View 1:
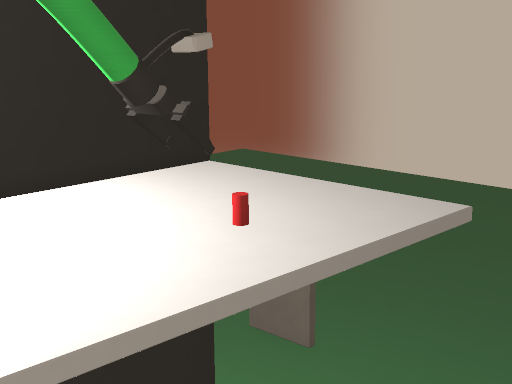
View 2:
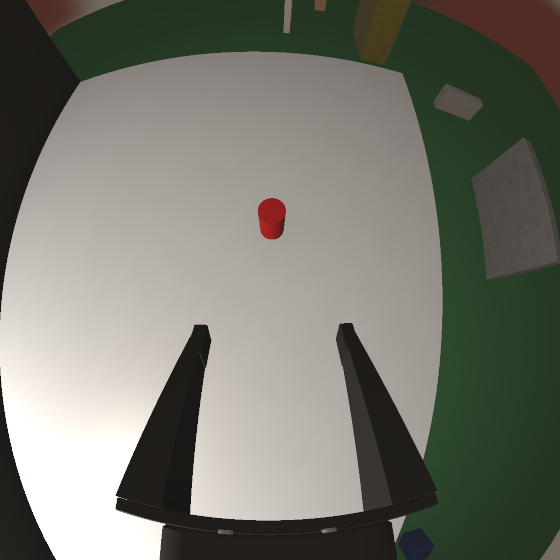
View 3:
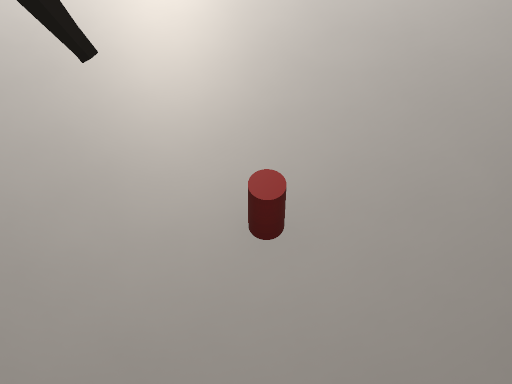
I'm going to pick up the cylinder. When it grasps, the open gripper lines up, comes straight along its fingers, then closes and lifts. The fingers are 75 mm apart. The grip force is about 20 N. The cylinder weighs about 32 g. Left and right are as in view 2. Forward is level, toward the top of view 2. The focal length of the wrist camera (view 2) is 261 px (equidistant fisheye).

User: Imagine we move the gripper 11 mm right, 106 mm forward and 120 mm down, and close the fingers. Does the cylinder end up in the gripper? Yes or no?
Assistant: No

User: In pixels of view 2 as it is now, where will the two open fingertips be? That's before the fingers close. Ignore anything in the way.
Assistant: (250, 229) and (317, 229)

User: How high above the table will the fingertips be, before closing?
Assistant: 28 mm

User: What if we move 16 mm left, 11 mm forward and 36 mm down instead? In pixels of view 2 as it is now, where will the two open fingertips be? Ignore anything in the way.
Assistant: (200, 314) and (302, 314)

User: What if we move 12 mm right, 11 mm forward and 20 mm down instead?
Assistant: (234, 315) and (347, 313)
